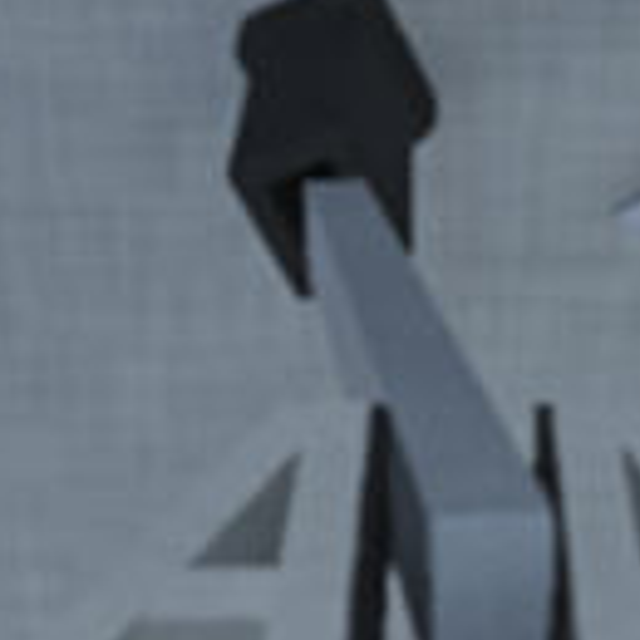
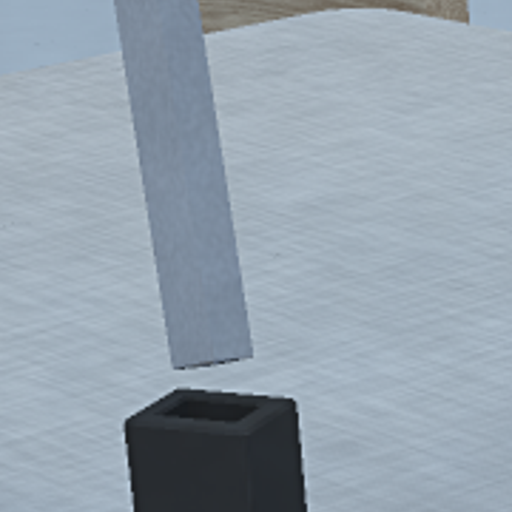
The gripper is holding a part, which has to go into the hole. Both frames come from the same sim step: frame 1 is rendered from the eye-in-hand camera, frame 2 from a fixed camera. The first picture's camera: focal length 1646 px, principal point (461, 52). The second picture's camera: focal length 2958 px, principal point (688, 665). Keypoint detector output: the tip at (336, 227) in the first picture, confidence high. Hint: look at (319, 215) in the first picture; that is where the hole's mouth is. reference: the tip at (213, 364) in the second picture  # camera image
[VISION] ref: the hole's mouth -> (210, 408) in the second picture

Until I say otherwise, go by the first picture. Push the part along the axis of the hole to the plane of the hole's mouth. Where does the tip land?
(338, 204)
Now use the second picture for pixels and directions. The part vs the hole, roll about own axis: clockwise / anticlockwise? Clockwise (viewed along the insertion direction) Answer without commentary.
Clockwise
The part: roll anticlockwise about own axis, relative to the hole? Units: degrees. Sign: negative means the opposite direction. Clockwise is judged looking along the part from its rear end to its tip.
-24.7
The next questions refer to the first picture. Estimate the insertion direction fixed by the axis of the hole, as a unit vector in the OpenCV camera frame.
[-0.02, -0.40, 0.92]
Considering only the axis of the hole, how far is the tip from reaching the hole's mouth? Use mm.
3.8 mm
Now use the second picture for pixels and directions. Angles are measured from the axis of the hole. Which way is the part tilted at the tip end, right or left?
Right
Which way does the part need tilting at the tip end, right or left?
Left
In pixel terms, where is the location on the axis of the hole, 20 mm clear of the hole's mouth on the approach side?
(188, 198)
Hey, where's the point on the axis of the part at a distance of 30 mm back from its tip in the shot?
(162, 40)
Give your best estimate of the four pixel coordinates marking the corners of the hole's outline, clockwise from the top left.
(157, 414), (186, 396), (262, 403), (234, 421)
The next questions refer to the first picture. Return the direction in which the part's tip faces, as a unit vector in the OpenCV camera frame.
[-0.16, -0.10, 0.98]
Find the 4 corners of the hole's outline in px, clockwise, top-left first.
(265, 186), (327, 160), (373, 244), (312, 269)
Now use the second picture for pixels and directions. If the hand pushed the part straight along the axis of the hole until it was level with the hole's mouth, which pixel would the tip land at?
(217, 402)
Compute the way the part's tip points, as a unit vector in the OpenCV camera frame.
[0.14, 0.99, 0.08]
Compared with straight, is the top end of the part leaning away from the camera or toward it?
Away
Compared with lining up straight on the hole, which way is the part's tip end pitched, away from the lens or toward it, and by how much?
Toward the lens, 19.2°
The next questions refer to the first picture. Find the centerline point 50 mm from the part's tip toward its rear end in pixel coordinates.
(426, 446)
